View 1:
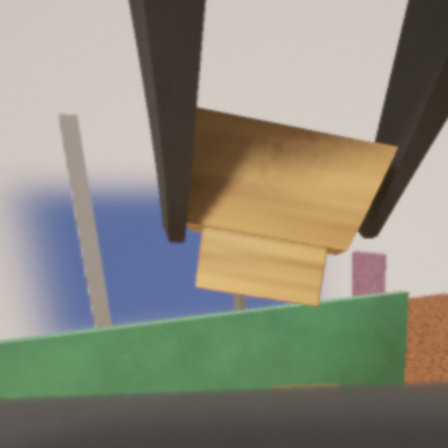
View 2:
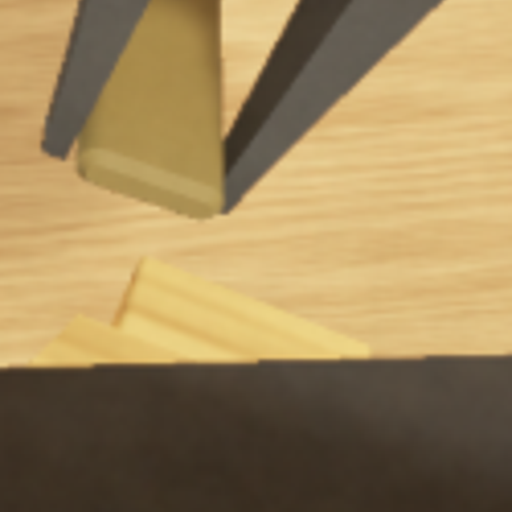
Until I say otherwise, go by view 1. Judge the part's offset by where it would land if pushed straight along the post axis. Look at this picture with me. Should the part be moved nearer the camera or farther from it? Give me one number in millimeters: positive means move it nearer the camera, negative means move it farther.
-2.1 mm
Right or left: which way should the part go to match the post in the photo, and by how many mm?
Right, 12.3 mm
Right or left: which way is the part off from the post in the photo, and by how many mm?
Left, 12.3 mm
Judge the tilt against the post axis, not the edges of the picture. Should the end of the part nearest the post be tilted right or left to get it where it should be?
right
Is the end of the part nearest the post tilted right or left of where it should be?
left
